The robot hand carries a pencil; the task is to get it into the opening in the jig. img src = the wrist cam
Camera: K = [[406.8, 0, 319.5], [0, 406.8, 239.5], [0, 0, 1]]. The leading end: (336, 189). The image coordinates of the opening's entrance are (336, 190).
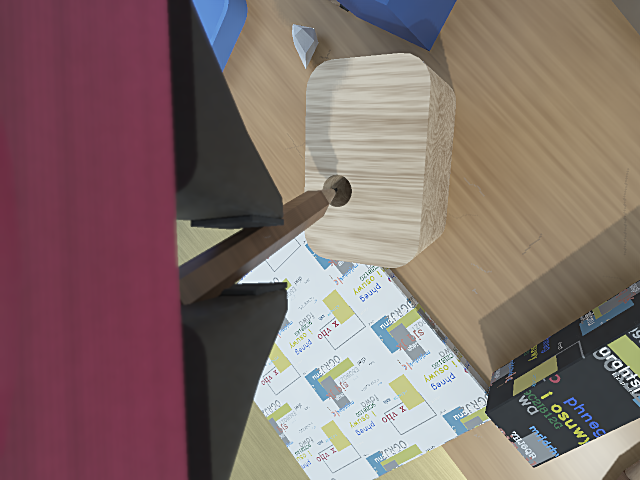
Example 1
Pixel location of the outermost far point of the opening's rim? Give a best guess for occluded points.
(322, 193)
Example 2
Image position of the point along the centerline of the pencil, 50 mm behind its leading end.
(262, 239)
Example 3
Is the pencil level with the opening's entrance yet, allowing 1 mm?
yes
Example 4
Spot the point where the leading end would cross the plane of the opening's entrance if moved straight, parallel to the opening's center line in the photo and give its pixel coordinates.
(336, 189)
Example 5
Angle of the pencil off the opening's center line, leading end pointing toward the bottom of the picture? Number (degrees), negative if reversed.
-12
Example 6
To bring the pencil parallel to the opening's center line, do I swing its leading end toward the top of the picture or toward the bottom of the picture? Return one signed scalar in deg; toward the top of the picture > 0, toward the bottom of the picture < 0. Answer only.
-12
